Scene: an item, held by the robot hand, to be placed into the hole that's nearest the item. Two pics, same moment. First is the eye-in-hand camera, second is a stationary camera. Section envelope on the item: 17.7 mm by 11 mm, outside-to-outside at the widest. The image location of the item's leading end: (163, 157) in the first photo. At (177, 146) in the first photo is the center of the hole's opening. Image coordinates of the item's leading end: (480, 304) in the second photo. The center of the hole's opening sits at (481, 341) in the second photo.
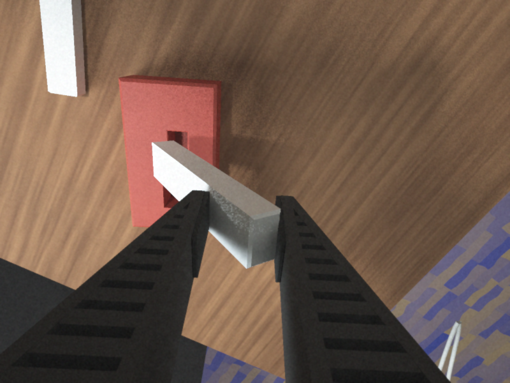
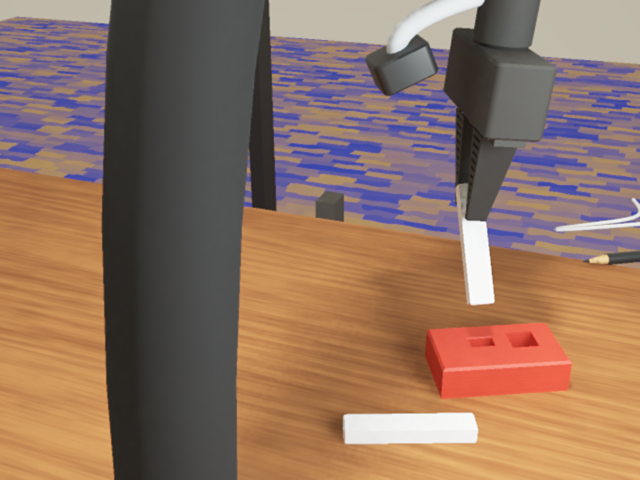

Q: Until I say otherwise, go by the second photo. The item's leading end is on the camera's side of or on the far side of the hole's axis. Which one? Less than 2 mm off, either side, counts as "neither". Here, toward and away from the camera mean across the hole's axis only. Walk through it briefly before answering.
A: The second photo: tip at (480, 304), hole at (481, 341)
The first photo: tip at (163, 157), hole at (177, 146)
Let g be the gap along the axis, d the offset away from the second photo's camera, and s the offset to the right in the second photo
s ≈ -3.4 mm
In the second photo it looks 28.1 mm out along the axis: 0.84 g + 0.54 d = 28.1
In the first photo it looks -2.1 mm across the axis (right is positive): 0.94 d + 0.33 s = -2.1
Solving: g = 34.1 mm, d = -1.0 mm
Answer: neither
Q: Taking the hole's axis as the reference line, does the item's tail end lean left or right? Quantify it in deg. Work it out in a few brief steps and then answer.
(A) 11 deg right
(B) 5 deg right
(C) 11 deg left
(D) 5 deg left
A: Tip at (480, 304)
50 mm back along its center line: (473, 238)
If it were straight, that would be at (486, 244)
The difference has a component of 13.5 px left
At about 1.37 px/mm, that's 13.5 / 1.37 = 9.9 mm
Its tail end leans asin(9.9 / 50) = 11° that way, so its tip points right
Answer: C
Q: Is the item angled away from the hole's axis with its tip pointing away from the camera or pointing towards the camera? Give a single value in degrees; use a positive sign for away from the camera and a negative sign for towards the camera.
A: -32
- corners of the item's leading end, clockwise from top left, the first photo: (153, 143), (171, 142), (172, 171), (155, 173)
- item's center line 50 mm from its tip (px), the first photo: (204, 191)
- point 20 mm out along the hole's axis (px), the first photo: (169, 156)
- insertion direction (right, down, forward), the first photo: [0.00, -0.40, 0.92]
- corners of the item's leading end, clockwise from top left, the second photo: (468, 305), (471, 304), (492, 302), (489, 303)
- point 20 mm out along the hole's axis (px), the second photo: (483, 319)
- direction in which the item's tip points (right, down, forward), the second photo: [0.08, 0.99, -0.12]
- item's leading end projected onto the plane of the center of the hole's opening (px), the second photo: (476, 342)
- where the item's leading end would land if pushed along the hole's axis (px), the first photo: (177, 141)
